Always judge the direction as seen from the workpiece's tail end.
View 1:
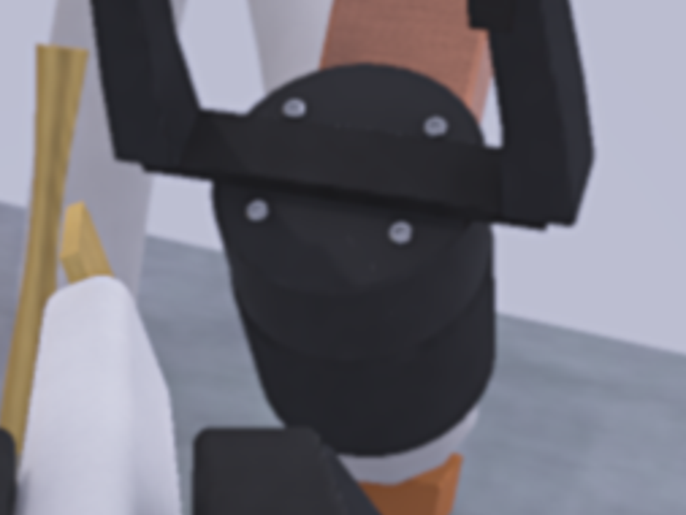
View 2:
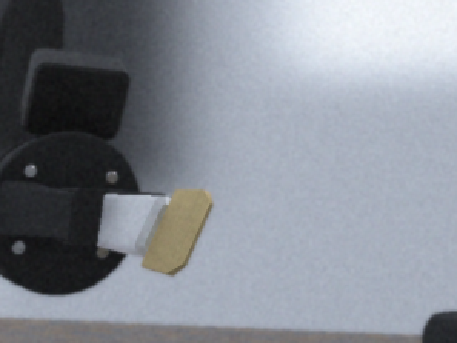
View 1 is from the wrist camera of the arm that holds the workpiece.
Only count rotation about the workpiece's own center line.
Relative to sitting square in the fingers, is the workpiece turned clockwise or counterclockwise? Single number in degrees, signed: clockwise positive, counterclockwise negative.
-21
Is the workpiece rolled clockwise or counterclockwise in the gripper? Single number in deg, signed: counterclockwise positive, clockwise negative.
+21
